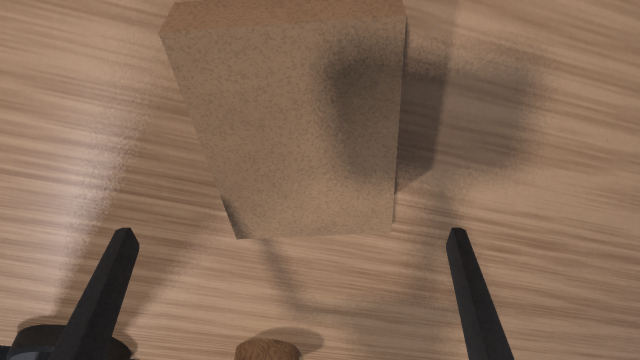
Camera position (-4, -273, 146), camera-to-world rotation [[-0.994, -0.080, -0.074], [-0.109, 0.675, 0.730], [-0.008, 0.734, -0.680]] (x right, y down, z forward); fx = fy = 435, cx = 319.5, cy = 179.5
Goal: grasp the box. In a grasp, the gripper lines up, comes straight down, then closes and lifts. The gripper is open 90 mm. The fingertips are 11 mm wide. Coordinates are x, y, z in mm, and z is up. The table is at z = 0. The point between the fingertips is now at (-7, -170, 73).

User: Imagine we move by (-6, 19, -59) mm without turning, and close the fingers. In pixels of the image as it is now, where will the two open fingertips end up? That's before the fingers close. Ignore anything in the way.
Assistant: (201, 146) and (419, 145)

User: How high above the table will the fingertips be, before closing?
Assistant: 13 mm

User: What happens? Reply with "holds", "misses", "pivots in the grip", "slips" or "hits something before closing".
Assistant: holds

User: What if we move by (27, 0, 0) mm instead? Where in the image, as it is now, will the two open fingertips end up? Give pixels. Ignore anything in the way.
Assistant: (37, 228) and (354, 228)

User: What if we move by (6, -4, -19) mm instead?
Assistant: (130, 176) and (420, 176)

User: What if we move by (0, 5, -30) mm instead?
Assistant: (165, 172) and (427, 172)
